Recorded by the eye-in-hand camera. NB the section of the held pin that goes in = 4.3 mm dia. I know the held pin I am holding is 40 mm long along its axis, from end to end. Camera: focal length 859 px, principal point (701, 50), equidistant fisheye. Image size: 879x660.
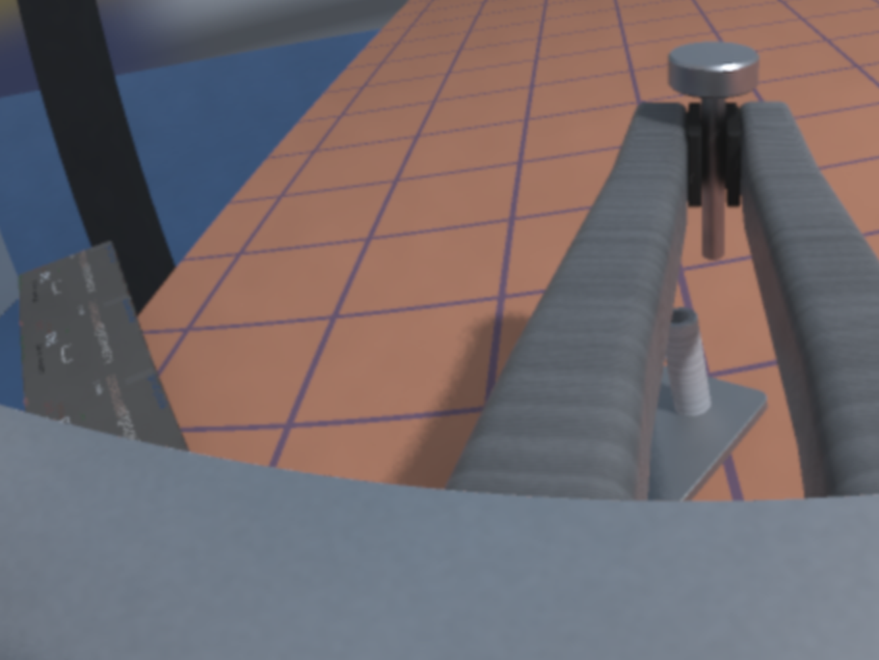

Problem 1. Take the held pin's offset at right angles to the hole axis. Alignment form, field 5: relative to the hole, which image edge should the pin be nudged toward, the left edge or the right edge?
Left edge
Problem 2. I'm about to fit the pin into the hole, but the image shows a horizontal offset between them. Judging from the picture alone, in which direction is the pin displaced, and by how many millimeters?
Right, 8.3 mm.
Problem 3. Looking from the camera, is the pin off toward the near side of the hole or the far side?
Far side
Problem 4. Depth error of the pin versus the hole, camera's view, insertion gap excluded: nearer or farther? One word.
farther
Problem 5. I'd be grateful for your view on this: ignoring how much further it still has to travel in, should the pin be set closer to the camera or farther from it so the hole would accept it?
closer
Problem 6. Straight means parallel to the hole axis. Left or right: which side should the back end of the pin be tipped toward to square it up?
Left
